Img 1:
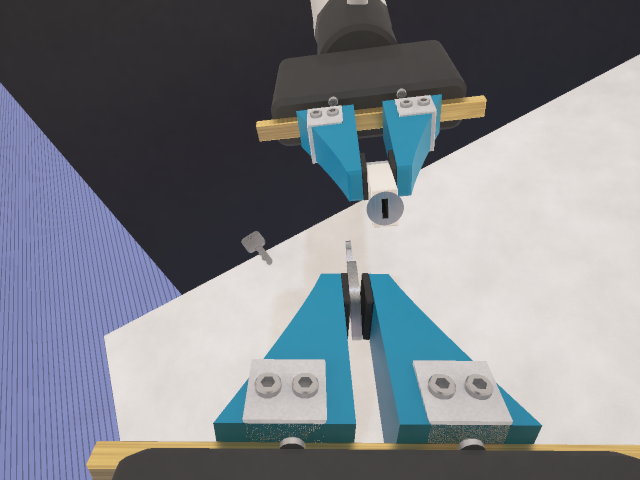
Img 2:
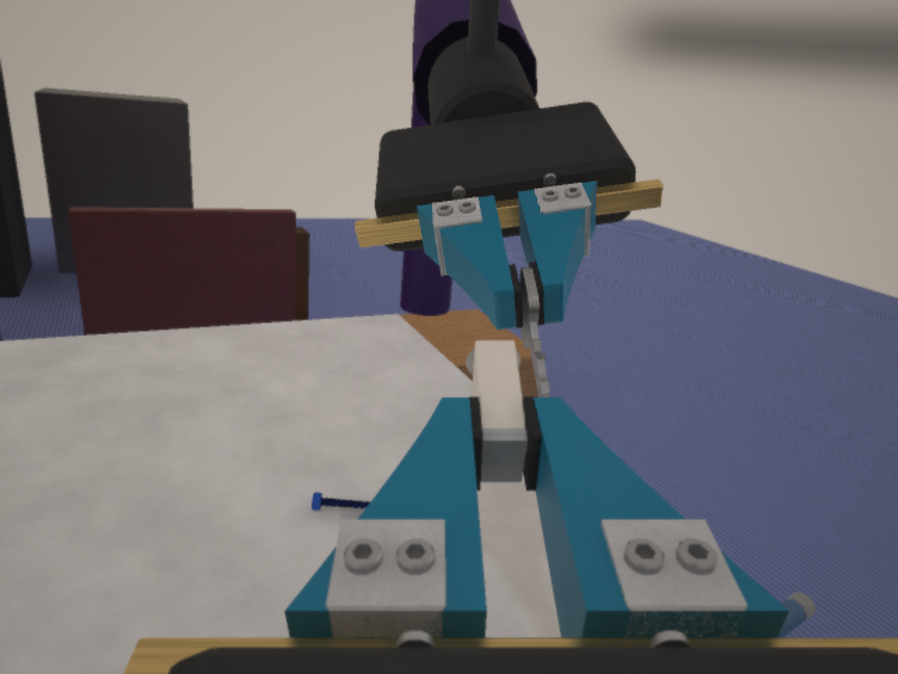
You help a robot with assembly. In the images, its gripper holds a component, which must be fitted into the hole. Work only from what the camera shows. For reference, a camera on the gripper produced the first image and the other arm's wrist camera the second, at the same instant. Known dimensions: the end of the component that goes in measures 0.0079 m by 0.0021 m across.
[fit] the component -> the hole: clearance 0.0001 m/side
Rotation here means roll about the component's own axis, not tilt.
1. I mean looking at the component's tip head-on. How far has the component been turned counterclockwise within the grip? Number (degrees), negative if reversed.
-6
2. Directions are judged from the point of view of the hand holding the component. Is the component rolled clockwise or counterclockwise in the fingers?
counterclockwise
